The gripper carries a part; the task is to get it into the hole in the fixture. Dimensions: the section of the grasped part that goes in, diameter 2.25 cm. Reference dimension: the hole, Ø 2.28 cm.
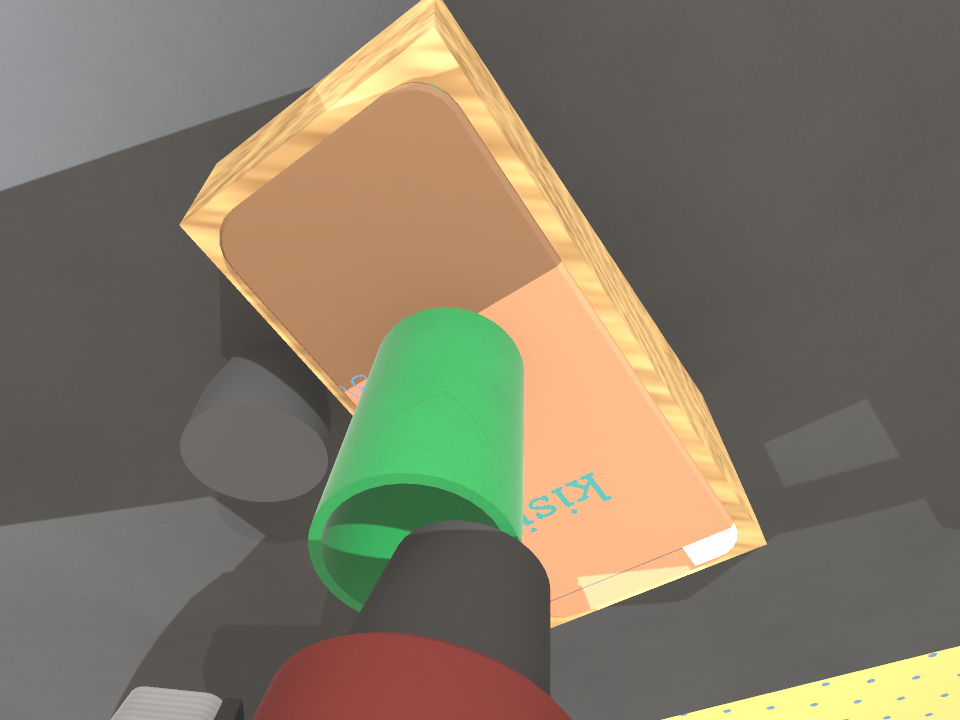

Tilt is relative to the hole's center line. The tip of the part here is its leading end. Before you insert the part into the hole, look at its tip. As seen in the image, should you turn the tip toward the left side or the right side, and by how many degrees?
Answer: The left side, 8 degrees
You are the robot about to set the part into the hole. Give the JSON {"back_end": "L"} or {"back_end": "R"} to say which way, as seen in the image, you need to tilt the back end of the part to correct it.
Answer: {"back_end": "R"}
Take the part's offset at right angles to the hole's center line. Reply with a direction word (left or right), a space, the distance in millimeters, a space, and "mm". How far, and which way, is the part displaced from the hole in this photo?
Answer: right 7 mm
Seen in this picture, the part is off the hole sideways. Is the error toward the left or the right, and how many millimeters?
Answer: Toward the right, 7 mm
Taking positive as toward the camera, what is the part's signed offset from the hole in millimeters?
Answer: -1 mm
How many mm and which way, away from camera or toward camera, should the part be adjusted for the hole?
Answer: 1 mm toward the camera.
